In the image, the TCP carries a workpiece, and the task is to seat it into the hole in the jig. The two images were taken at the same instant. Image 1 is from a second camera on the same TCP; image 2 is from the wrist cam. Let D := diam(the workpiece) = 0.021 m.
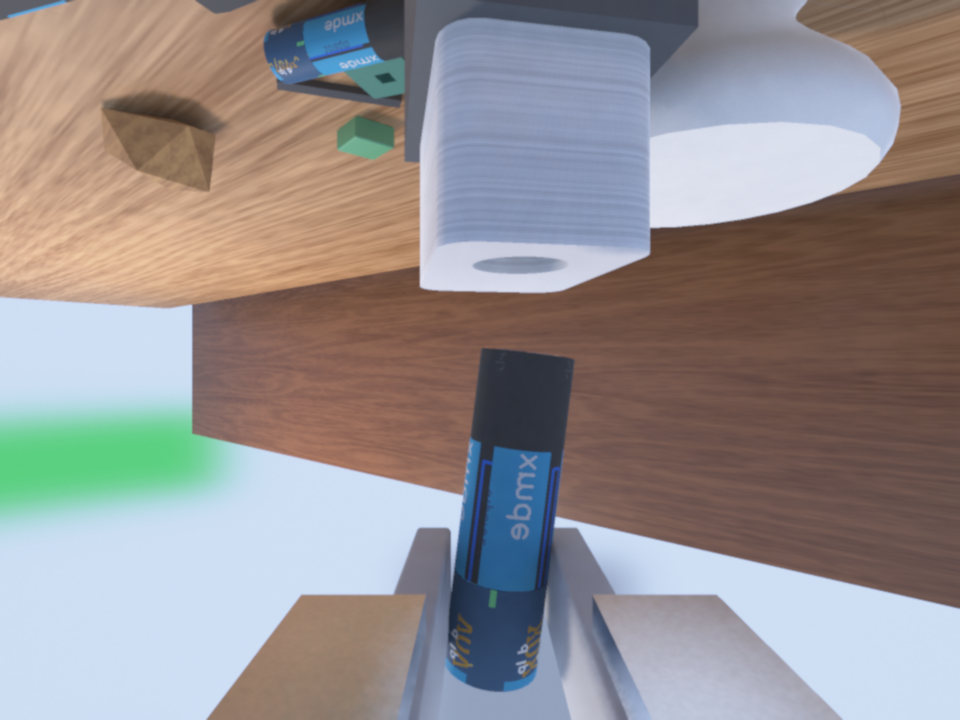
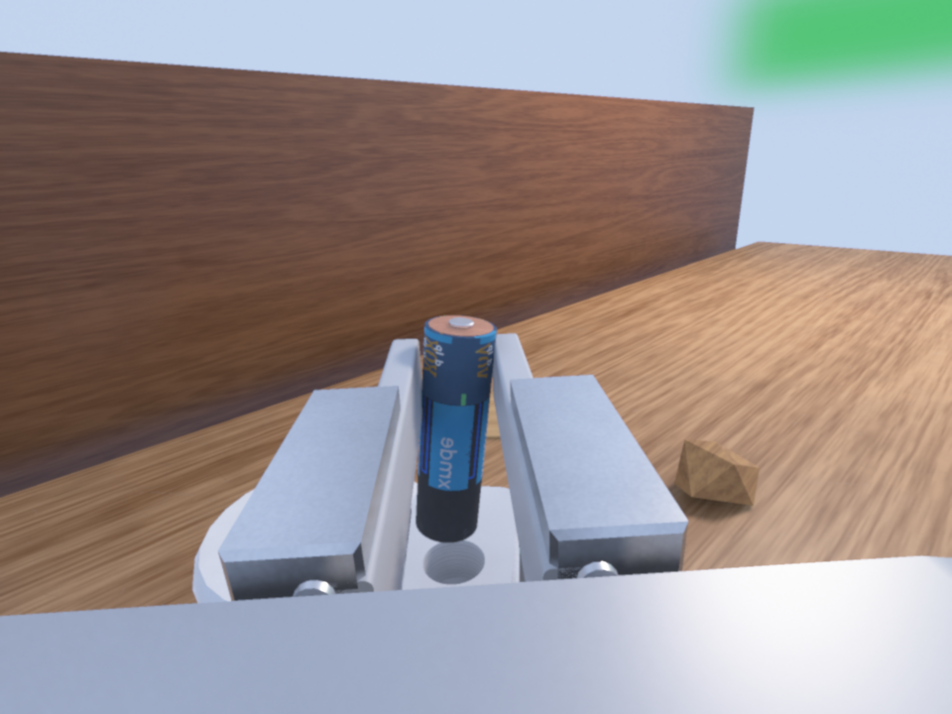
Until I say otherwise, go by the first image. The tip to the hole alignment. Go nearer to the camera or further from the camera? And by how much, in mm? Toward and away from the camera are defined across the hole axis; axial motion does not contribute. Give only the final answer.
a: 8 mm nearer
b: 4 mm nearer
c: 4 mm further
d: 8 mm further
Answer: c
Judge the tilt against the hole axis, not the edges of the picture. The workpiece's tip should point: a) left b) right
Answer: a
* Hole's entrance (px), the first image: [520, 266]
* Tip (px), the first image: [527, 352]
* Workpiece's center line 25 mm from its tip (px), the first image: [514, 463]
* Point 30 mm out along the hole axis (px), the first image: [520, 395]
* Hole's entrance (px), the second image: [453, 560]
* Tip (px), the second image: [446, 522]
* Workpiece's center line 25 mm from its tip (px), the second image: [451, 458]
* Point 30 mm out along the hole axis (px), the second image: [448, 490]
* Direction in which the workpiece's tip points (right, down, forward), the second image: [-0.08, 0.93, 0.35]
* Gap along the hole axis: 20 mm
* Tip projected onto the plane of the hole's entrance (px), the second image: [450, 569]
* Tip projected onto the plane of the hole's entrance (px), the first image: [527, 262]
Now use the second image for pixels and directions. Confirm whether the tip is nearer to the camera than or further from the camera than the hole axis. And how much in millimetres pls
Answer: 4 mm nearer
